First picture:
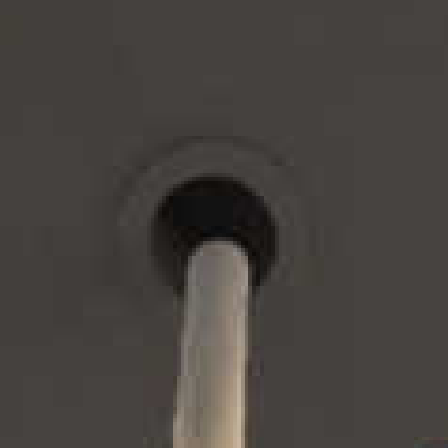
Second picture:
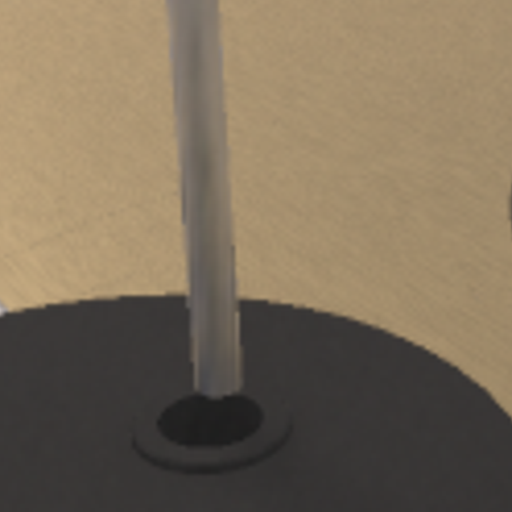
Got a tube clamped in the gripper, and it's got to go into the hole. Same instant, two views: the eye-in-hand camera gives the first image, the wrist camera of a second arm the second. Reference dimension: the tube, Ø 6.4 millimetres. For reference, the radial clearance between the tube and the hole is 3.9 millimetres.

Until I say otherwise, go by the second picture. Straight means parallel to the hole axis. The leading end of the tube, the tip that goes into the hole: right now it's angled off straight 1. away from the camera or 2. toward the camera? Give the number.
2

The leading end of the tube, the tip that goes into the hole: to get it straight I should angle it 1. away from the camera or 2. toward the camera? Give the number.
1

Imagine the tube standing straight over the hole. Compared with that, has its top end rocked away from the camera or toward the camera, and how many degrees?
Away from the camera, 2 degrees.

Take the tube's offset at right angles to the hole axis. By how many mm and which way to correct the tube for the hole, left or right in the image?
1.5 mm left

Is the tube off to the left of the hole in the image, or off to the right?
It's off to the right.

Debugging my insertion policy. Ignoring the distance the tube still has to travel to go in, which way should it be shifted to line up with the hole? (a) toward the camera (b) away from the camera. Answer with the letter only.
a

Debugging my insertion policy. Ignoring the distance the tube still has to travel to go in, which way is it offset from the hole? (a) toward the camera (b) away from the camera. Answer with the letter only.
b

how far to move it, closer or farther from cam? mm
closer, 1.3 mm
